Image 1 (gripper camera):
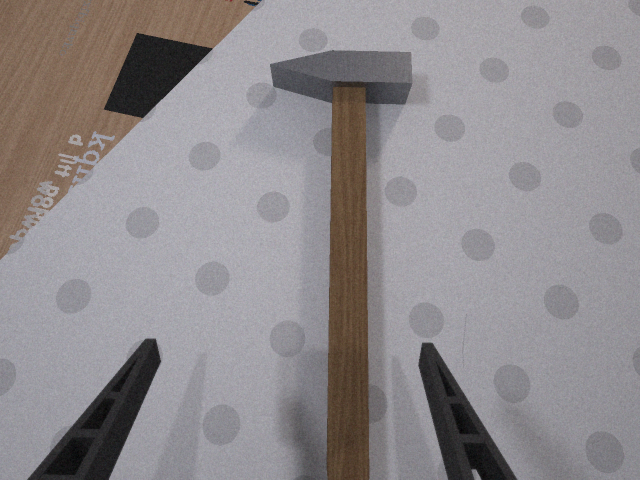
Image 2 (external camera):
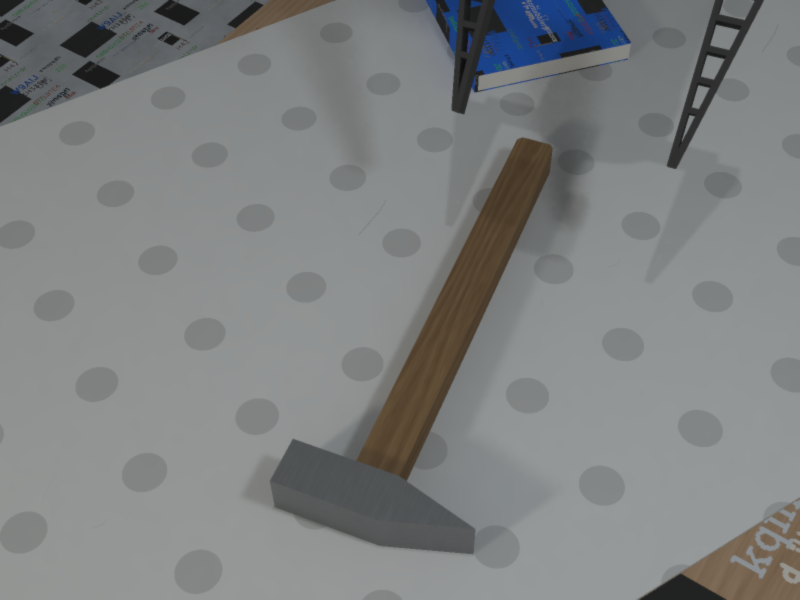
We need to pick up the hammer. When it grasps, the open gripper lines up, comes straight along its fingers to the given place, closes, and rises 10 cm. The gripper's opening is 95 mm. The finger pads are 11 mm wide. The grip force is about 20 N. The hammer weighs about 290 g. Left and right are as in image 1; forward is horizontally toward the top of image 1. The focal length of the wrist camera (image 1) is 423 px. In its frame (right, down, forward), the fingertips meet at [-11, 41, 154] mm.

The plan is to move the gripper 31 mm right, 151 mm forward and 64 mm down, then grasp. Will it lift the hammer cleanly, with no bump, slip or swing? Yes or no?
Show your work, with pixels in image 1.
Open fingertips: [273, 97] and [429, 99]
Their height above the table: 12 mm
Way in: clear.
The fingers overlap it by 11 mm from their tips.
Width at the pads: 19 mm
Once gripped, the pads press on it head-on.
Weight: about 290 g
Center of mass: [352, 101]
The pads can hold that.
Answer: Yes

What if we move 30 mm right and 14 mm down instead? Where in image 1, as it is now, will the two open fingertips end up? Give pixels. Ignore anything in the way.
[248, 351] and [488, 354]

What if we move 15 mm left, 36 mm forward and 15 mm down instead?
[143, 263] and [369, 266]
